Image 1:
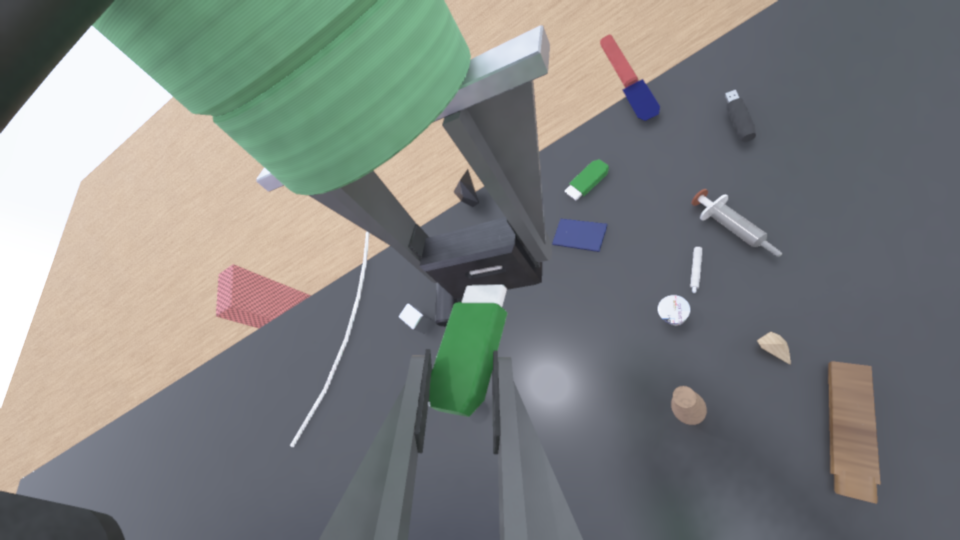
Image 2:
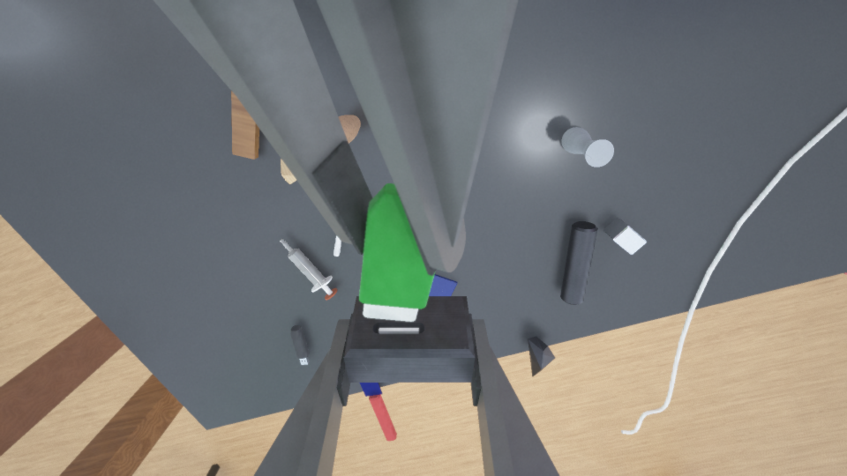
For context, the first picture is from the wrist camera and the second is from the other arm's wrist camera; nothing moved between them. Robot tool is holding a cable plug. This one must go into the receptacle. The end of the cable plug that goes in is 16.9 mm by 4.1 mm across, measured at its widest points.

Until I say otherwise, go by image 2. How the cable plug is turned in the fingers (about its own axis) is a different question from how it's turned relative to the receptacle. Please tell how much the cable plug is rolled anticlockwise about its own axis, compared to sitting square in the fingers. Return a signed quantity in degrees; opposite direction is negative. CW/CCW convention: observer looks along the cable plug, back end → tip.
33
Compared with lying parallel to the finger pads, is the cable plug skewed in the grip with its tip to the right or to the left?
left
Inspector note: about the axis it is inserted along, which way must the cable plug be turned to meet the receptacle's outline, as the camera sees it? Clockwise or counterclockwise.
clockwise
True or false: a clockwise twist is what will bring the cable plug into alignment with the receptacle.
True
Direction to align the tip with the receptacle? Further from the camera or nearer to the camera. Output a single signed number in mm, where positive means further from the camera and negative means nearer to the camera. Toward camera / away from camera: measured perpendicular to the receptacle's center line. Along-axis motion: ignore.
1
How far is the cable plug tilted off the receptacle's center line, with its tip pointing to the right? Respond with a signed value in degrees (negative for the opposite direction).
-10
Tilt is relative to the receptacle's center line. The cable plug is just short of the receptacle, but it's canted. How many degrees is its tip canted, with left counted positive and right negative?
+10°
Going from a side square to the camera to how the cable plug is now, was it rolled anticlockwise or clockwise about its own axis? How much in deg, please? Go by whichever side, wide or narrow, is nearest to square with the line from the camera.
anticlockwise, 6°
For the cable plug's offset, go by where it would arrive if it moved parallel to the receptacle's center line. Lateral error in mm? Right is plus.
-3 mm
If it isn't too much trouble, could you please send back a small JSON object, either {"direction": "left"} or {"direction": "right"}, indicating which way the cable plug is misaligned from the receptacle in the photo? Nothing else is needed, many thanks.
{"direction": "left"}
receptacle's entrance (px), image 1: [485, 272]
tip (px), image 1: [486, 287]
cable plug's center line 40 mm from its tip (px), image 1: [454, 394]
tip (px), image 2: [389, 315]
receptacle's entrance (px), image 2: [398, 327]
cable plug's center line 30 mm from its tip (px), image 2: [403, 241]
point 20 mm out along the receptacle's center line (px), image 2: [396, 285]
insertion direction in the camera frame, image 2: [0.00, 0.80, 0.60]
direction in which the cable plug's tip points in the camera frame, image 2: [-0.18, 0.79, 0.59]
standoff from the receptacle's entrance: 8 mm
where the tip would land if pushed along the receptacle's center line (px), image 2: [391, 332]
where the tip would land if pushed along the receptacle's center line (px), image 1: [488, 268]
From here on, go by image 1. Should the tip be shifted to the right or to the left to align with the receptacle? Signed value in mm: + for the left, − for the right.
1
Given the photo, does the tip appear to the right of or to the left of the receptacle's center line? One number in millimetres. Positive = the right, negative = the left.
1
